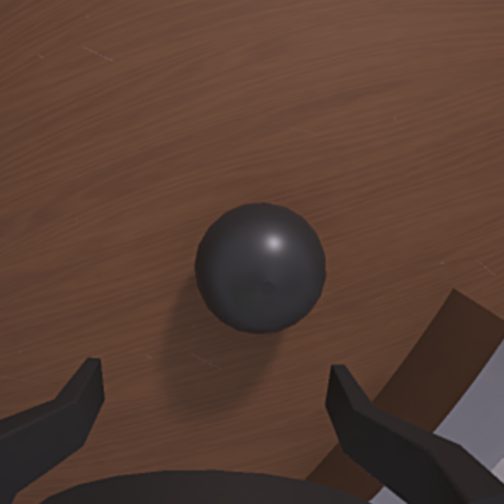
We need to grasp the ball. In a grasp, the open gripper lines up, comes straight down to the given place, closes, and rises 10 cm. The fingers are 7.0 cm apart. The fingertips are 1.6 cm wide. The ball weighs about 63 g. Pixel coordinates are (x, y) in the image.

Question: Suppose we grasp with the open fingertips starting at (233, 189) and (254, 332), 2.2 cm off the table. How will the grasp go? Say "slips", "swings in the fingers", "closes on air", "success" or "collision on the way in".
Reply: success
